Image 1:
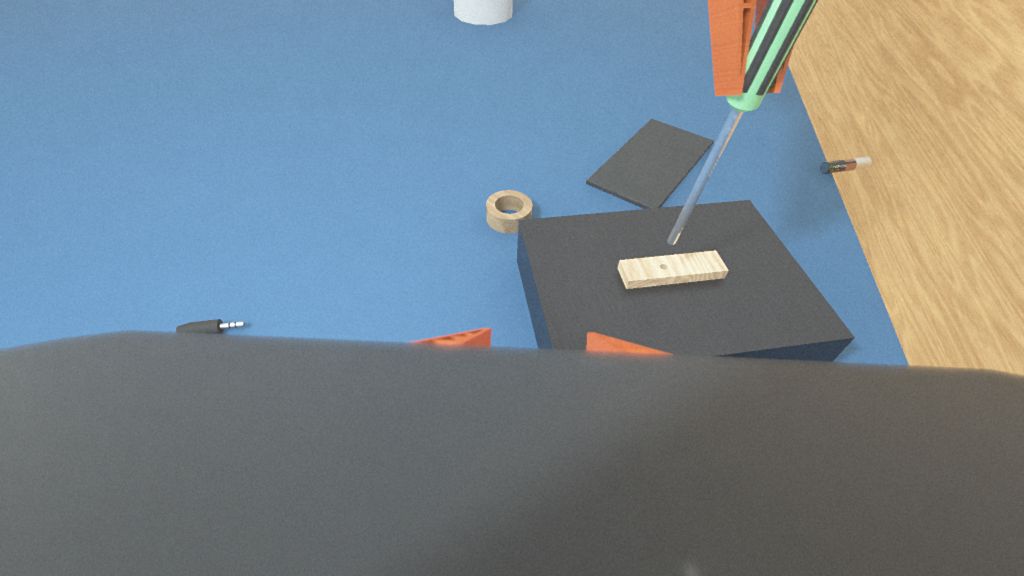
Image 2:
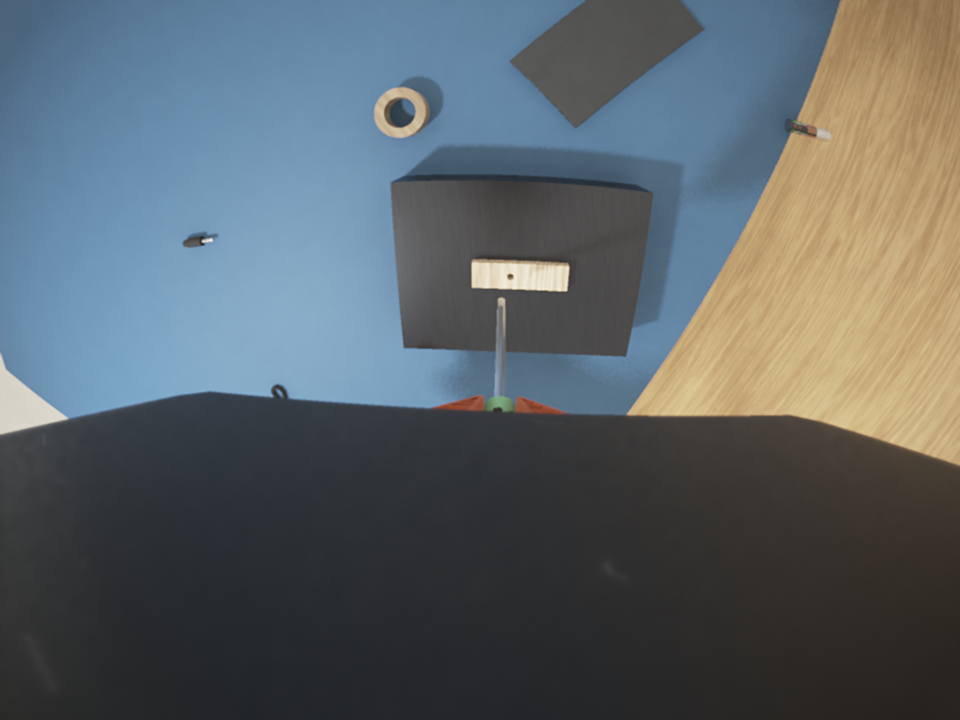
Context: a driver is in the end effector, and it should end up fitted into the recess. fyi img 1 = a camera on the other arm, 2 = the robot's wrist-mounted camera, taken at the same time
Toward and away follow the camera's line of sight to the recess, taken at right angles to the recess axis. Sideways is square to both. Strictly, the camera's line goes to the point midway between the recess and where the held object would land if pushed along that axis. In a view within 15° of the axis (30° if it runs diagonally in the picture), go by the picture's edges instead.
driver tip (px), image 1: (671, 242)
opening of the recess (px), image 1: (664, 266)
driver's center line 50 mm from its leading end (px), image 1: (706, 172)
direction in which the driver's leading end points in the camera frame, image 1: [-0.06, 0.57, 0.82]
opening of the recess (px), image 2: (510, 276)
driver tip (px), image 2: (501, 300)
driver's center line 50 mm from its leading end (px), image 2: (500, 352)
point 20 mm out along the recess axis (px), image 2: (510, 288)
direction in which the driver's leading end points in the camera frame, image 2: [0.05, -0.63, 0.77]
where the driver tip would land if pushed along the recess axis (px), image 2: (502, 284)
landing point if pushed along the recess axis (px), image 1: (659, 274)
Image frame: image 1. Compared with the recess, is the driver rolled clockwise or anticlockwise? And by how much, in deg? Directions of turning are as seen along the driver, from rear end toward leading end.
Can't tell exactly from this view: somewhere between 6.0° clockwise and 28.0° anticlockwise. I'd look again from closer, or from another side.
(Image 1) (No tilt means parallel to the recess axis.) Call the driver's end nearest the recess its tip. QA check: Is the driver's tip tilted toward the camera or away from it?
The tip is tilted 5.3° away from the camera.
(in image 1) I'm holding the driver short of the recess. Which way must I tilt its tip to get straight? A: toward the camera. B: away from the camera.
A
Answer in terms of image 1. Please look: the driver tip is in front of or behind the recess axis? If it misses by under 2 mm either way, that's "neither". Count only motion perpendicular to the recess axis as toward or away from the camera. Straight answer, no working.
in front
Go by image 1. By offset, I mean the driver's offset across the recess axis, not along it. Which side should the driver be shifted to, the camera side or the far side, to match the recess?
The far side, 7.6 mm.
